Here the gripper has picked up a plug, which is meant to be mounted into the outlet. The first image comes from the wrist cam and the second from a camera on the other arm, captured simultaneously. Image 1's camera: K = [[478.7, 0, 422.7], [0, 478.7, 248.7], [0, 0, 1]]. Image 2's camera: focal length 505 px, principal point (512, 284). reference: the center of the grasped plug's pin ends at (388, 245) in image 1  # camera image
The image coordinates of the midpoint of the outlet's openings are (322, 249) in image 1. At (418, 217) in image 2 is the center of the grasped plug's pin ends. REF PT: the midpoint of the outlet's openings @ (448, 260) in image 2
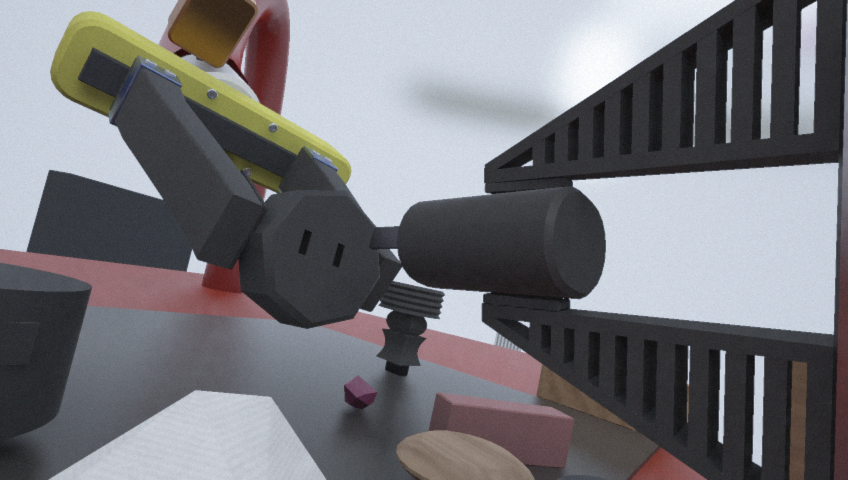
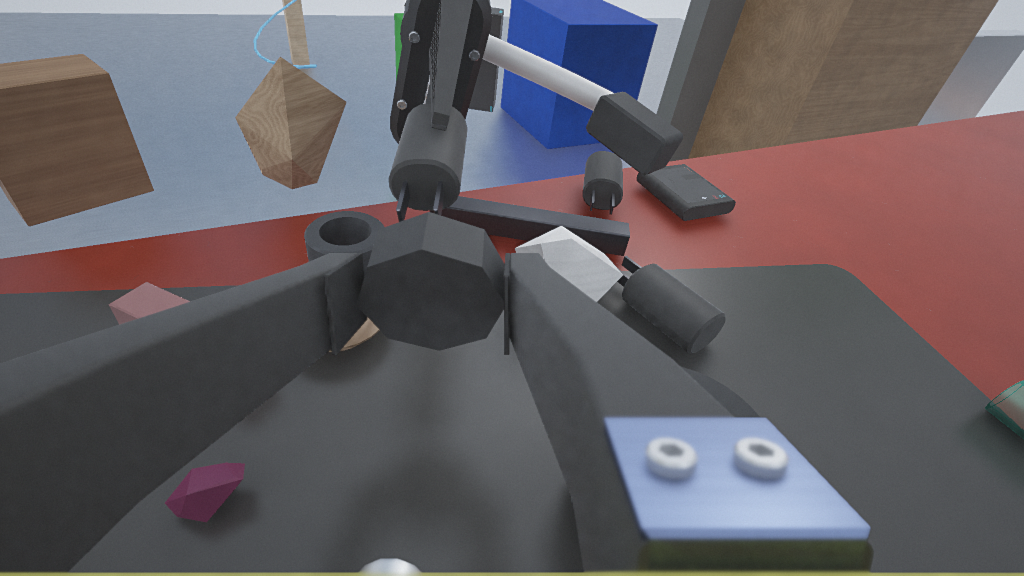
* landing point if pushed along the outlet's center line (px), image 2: (411, 249)
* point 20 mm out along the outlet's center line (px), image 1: (362, 248)
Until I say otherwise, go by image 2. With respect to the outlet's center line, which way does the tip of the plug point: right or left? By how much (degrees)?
0°
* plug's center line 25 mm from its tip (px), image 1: (450, 244)
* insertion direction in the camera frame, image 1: [-0.71, 0.00, 0.70]
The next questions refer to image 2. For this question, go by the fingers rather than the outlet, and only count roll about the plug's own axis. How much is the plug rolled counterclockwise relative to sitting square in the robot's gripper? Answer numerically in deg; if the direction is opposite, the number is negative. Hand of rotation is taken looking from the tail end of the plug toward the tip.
-19
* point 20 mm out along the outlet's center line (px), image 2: (453, 221)
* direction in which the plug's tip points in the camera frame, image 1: [-0.71, 0.00, 0.70]
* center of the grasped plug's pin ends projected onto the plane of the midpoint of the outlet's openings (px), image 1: (354, 245)
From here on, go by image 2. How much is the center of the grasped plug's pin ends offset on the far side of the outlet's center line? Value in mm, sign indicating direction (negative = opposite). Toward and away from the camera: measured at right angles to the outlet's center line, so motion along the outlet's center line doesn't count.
-2.0
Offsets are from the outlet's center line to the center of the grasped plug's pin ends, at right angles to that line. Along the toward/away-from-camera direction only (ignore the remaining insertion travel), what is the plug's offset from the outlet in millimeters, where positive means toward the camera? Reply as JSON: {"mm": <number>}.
{"mm": 2.0}
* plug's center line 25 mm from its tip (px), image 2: (426, 175)
